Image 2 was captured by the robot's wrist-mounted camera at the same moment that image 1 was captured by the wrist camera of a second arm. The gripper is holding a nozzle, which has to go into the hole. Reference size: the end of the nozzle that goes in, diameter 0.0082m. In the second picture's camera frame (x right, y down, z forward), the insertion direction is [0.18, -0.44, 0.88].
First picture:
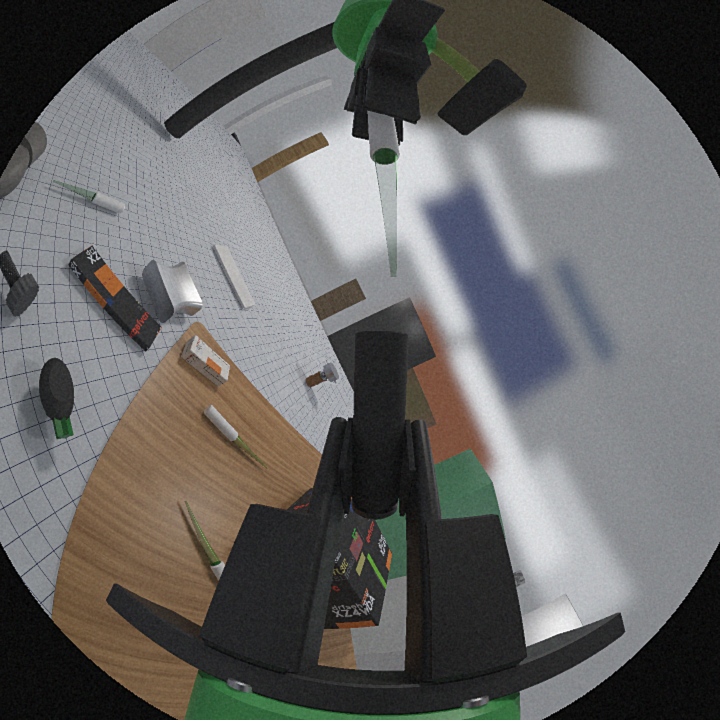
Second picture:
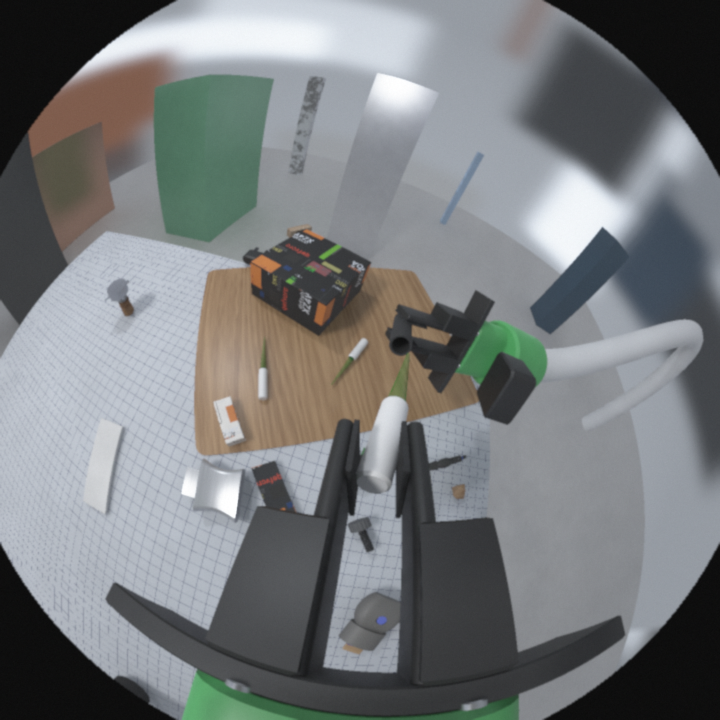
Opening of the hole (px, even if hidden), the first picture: x=381, y=333
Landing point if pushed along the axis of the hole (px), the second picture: x=408, y=343
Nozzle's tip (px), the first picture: x=393, y=276

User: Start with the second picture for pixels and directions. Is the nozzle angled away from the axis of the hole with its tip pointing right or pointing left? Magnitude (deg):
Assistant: Right, 5 degrees

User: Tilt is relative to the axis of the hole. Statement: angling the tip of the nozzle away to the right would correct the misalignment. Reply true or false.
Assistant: false
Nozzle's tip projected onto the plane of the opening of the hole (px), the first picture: x=393, y=332
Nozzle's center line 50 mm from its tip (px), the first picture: x=385, y=156
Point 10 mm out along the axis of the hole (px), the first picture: x=382, y=298
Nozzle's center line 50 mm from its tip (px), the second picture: x=395, y=406
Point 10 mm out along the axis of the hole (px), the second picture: x=400, y=351
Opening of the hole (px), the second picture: x=400, y=345

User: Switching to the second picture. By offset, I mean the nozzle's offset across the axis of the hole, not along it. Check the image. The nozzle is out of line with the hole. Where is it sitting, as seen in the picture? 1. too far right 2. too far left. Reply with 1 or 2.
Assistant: 1

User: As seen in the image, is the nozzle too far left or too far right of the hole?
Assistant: Too far right
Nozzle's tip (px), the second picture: x=408, y=354

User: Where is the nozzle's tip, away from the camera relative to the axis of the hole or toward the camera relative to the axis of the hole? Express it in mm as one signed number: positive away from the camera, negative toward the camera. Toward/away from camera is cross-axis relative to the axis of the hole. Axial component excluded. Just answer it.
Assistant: -1.3

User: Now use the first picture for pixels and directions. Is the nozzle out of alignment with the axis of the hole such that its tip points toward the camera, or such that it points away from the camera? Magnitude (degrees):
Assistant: Toward, 5 degrees

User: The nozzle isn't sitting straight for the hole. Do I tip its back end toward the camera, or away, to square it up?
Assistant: Toward

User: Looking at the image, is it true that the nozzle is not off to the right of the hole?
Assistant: No

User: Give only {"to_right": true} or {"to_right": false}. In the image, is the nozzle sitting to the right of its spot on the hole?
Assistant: {"to_right": true}

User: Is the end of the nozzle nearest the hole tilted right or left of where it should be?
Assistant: right
